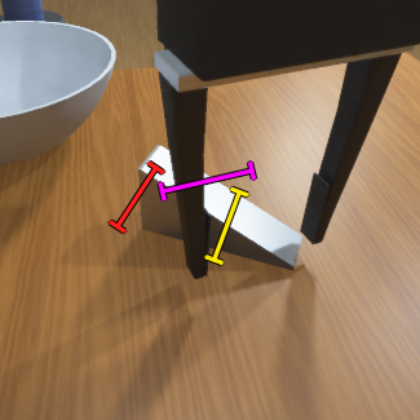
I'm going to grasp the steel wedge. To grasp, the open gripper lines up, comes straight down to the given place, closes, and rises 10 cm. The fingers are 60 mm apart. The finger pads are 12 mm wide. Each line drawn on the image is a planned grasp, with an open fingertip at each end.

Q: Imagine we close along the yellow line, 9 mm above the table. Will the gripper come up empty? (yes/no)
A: no
